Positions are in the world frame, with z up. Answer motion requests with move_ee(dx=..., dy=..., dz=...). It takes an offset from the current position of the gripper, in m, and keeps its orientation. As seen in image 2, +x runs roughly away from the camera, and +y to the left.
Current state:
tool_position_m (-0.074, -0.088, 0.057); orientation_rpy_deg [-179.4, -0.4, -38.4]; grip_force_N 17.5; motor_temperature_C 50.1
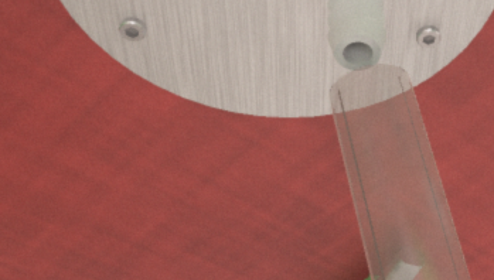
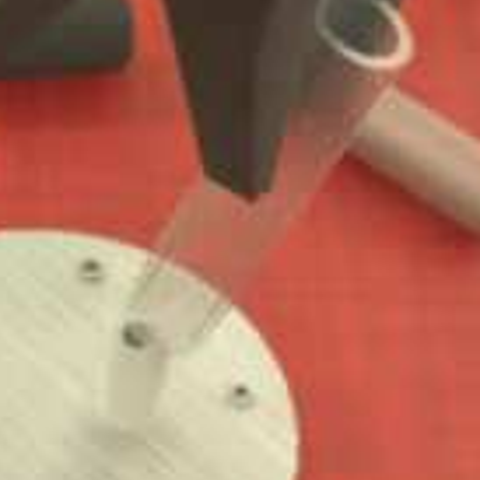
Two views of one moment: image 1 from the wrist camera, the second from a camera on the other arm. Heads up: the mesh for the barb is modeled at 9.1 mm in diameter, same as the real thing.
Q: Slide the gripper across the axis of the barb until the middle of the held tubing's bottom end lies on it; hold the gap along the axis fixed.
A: move_ee(dx=0.001, dy=0.003, dz=0.000)
